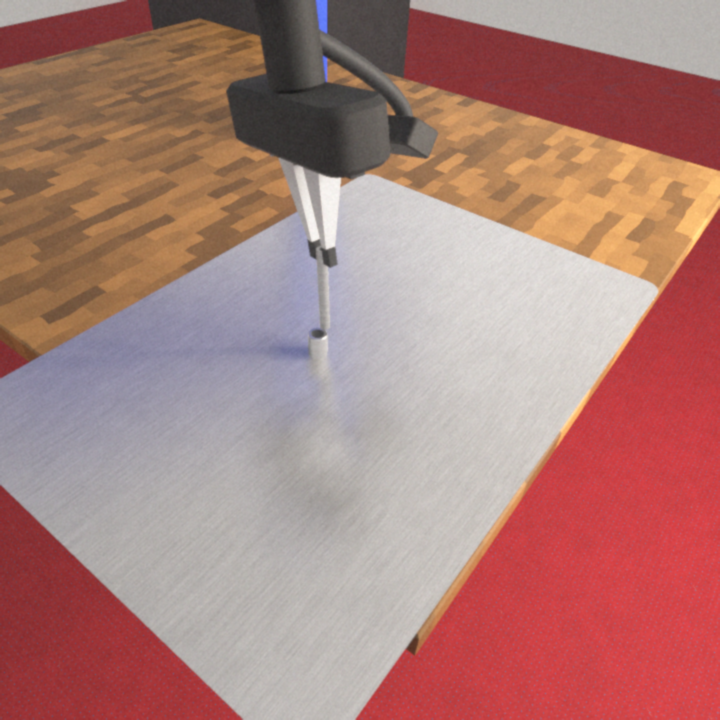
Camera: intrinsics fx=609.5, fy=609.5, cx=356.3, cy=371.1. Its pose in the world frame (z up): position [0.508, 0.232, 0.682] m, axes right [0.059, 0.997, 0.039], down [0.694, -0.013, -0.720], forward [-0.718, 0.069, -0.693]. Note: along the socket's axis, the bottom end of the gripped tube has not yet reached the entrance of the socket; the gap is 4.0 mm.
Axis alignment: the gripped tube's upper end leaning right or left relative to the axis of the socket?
Left
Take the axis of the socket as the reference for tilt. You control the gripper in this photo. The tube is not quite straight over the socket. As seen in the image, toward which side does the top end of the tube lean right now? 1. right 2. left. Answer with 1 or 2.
2
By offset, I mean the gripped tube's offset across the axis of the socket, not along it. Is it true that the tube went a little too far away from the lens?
Yes
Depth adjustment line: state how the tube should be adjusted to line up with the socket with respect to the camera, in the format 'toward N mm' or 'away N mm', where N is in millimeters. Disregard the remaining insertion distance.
toward 6 mm
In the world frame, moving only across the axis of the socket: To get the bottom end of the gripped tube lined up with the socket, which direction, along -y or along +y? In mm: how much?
-y, 7 mm
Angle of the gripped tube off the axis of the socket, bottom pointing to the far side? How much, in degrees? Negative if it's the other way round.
2
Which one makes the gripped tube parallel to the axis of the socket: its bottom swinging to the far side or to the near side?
Near side
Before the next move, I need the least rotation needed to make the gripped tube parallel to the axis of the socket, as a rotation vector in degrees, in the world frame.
[-2, -2, 0]
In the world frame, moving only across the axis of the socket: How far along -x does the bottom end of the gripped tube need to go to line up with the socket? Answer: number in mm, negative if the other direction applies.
-6
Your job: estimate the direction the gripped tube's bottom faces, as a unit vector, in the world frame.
[-0.03, 0.03, -1.00]
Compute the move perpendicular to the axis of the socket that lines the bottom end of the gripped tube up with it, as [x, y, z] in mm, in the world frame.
[5.8, -6.9, 0.0]
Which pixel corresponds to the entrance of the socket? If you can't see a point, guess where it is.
(317, 333)
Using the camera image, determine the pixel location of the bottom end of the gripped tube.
(324, 326)
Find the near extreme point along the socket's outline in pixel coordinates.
(317, 338)
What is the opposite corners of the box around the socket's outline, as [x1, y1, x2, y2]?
[310, 329, 324, 338]
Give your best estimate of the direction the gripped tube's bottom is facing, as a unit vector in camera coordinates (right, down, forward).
[-0.01, 0.70, 0.72]
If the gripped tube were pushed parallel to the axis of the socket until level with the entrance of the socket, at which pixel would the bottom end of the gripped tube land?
(324, 329)
